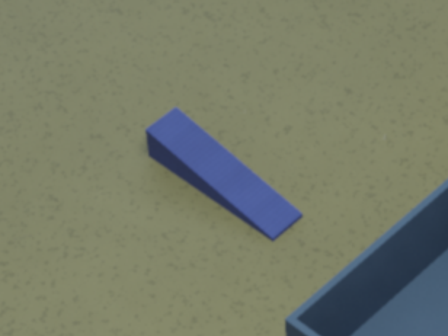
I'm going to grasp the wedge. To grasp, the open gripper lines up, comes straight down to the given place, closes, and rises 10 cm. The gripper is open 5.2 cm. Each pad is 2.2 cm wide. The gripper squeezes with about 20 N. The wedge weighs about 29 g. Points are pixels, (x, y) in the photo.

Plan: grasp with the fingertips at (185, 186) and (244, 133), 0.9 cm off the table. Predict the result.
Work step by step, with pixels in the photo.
Way in: clear.
The fingers overlap it by 0.9 cm from their tips.
Width at the pads: 2.4 cm
Once gripped, the pads press on it head-on.
Weight: about 29 g
Center of mass: (207, 166), 0.0 cm horizontally from the middle of where it's gripped
The pads can hold that.
Answer: It's held firmly, and lifts cleanly.
